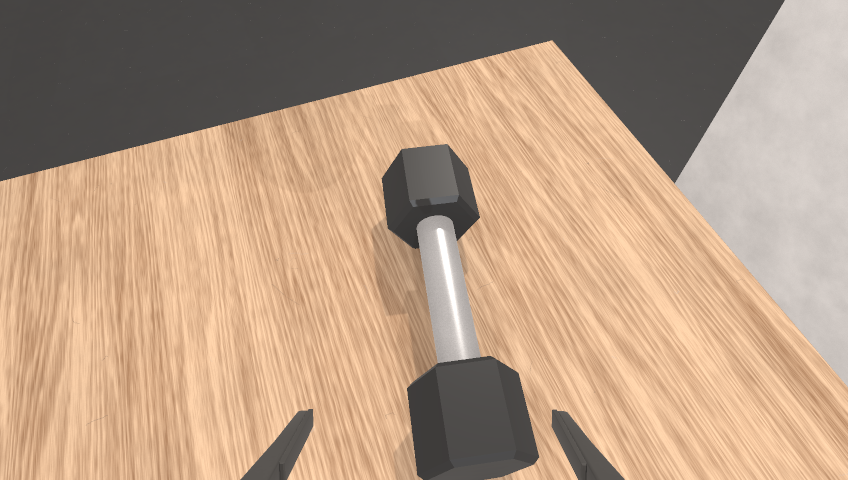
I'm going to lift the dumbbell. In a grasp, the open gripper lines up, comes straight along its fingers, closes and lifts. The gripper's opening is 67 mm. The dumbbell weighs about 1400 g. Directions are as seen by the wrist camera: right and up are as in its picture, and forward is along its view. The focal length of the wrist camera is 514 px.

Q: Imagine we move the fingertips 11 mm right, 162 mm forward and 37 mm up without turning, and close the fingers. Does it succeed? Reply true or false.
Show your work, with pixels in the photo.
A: Open fingertips: (390, 261) and (502, 261)
Their height above the table: 38 mm
Way in: clear.
The fingers overlap it by 3 mm from their tips.
They meet a corner or a slope.
That's too steep for friction to hold.
Answer: false

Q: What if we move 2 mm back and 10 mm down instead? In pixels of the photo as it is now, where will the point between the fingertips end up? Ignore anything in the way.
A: (432, 455)

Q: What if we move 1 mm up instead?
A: (431, 415)

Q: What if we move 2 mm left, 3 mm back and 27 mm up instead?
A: (424, 322)

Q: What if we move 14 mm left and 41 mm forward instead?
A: (390, 378)

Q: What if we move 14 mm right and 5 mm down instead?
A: (483, 434)

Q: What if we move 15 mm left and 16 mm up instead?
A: (379, 359)

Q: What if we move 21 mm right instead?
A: (507, 417)
